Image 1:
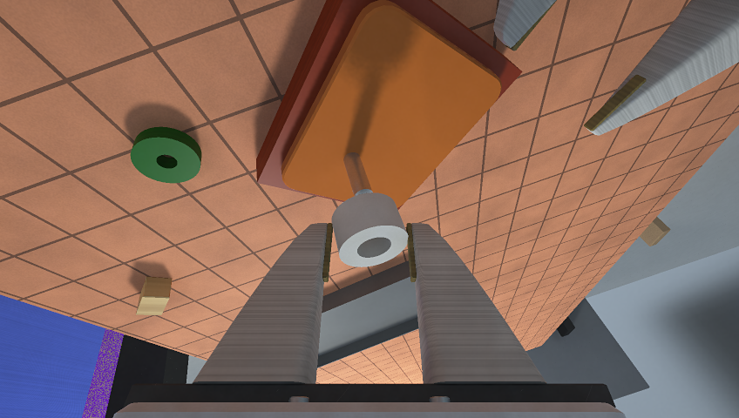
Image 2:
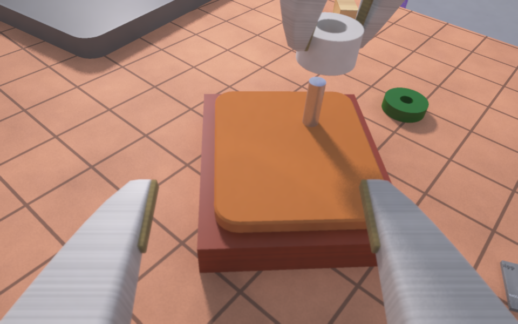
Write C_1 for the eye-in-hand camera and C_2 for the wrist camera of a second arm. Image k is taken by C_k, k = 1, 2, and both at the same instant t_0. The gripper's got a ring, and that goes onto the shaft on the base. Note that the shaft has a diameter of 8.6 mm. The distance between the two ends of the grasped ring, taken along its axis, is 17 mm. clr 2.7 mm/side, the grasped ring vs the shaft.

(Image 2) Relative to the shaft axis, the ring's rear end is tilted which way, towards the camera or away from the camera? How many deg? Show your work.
Leading end at (325, 60)
10 mm back along its center line: (329, 40)
If it were straight, that would be at (329, 40)
The difference has a component of 0.0 px away from the camera
At about 1.02 px/mm, that's 0.0 / 1.02 = 0.0 mm
Its rear end leans asin(0.0 / 10) = 0° that way
Answer: 0°
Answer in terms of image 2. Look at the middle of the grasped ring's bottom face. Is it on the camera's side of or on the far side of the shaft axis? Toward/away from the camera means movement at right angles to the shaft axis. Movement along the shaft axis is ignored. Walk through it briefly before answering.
Image 2: leading end at (325, 60), shaft at (317, 81)
Image 1: leading end at (364, 215), shaft at (363, 195)
Let g be the gap along the axis, d the offset away from image 2's camera, and s the offset to the right in image 2
s ≈ 1.8 mm
In image 2 it looks 10.4 mm out along the axis: 0.85 g + 0.53 d = 10.4
In image 1 it looks -2.5 mm across the axis (right is positive): -0.87 d - 0.5 s = -2.5
Solving: g = 11.1 mm, d = 1.8 mm
Answer: Far side
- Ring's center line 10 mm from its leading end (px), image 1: (370, 233)
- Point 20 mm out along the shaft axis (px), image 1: (375, 230)
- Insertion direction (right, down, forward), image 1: [-0.25, -0.75, 0.61]
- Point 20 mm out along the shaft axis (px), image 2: (324, 43)
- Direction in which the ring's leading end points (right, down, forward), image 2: [-0.05, 0.72, 0.70]
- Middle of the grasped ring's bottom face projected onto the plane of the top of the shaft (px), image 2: (321, 80)
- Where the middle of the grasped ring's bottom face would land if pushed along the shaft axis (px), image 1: (358, 196)
